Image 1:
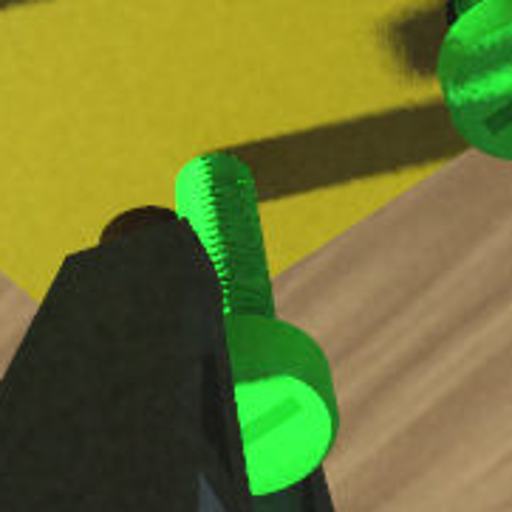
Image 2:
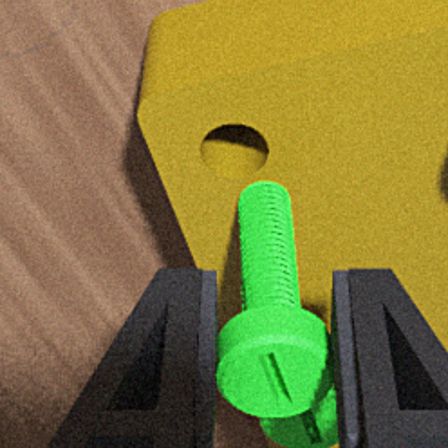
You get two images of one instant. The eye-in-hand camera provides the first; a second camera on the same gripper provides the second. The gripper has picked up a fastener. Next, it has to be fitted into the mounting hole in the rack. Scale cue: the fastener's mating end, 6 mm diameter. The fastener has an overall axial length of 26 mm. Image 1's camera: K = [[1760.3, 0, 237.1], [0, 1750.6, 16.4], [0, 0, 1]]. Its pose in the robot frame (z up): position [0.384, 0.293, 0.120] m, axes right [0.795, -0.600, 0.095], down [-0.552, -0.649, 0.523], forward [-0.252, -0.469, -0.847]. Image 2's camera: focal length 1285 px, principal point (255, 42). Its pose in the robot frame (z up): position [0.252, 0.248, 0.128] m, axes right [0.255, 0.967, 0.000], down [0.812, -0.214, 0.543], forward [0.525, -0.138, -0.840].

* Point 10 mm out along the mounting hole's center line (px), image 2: (233, 210)
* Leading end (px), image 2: (264, 200)
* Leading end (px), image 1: (214, 184)
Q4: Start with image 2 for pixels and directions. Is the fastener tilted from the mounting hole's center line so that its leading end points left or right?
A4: Left
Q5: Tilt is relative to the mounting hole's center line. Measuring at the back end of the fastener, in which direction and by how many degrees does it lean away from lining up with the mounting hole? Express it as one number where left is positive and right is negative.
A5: -2°
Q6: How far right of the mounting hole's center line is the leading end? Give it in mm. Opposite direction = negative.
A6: 3
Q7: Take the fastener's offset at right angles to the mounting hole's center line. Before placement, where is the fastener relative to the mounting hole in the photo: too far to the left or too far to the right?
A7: It's too far to the right.
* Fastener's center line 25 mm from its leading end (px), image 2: (275, 369)
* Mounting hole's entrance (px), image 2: (234, 151)
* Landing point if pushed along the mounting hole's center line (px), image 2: (264, 198)
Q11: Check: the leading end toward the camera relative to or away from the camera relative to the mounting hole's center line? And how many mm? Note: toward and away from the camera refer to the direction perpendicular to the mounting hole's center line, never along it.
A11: Away, 7 mm
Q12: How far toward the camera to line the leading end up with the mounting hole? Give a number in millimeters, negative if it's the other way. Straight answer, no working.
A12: 7
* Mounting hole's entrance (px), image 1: (148, 245)
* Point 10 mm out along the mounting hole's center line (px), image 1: (155, 335)
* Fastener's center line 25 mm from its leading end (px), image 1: (245, 417)
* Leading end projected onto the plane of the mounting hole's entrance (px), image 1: (214, 182)
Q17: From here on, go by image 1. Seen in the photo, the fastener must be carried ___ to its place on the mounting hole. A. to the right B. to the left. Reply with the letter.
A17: B
